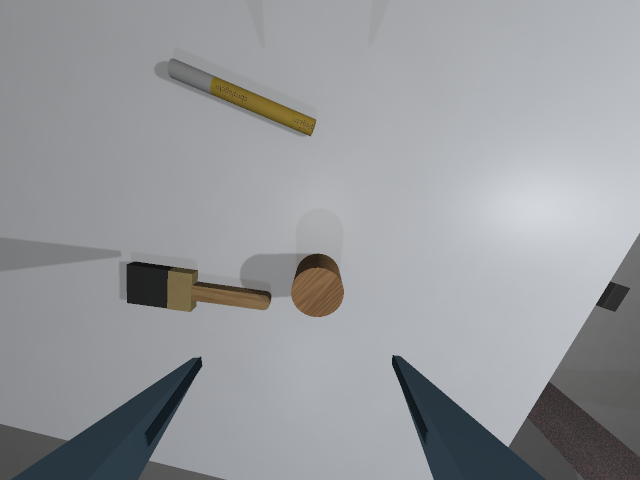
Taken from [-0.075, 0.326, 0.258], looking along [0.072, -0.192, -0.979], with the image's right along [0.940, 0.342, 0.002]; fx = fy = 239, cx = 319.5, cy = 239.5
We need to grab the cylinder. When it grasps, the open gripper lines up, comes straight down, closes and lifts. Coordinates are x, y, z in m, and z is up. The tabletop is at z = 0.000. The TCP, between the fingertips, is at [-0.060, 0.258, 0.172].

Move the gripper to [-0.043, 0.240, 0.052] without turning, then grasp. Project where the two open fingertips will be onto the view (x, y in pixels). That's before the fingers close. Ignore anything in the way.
[277, 292] and [362, 291]

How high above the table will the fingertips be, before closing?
0.052 m

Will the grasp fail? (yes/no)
yes

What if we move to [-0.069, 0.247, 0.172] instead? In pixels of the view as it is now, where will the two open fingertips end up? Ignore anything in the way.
[173, 376] and [360, 374]

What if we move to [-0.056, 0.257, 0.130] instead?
[241, 314] and [376, 313]
